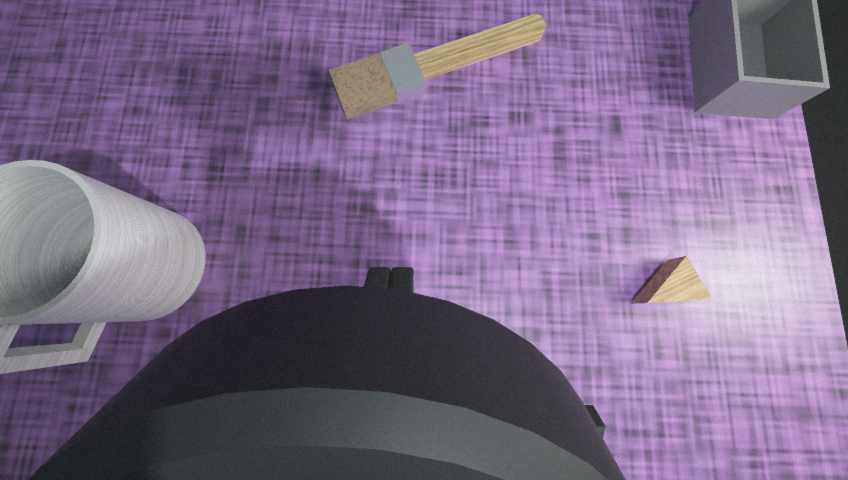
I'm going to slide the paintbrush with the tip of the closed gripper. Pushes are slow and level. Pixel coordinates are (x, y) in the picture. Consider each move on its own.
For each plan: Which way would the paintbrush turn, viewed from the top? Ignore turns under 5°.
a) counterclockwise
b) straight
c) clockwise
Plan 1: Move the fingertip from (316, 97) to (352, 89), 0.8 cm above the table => b
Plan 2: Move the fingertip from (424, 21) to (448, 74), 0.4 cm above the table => c
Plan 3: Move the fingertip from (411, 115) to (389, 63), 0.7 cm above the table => c
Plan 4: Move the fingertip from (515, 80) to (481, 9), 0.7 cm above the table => a
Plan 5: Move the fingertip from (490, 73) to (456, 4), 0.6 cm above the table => a
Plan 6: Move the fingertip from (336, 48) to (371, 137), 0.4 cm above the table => a
